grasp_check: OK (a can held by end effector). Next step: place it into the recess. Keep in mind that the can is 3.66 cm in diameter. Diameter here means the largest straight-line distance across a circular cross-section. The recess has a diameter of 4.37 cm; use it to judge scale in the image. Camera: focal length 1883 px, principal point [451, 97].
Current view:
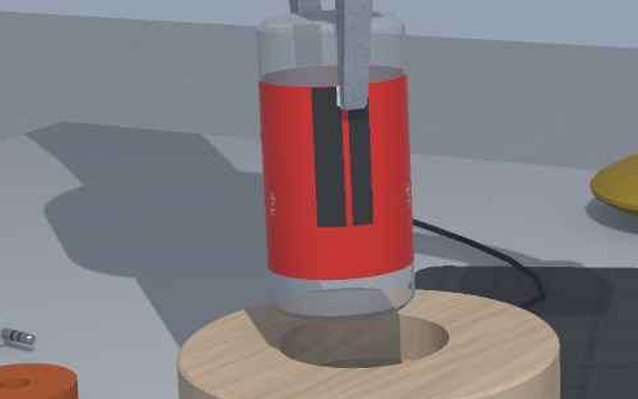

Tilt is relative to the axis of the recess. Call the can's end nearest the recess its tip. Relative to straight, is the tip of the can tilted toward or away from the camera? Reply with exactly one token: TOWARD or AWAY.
TOWARD

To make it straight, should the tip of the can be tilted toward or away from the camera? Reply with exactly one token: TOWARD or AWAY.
AWAY

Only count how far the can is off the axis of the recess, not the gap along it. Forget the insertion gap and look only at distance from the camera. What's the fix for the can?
Move it away from the camera.

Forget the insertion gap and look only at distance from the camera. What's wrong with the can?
Too close to the camera.

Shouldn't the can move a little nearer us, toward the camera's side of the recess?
No

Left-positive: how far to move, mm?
-5 mm

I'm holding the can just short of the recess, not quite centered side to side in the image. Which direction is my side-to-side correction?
Rightward.
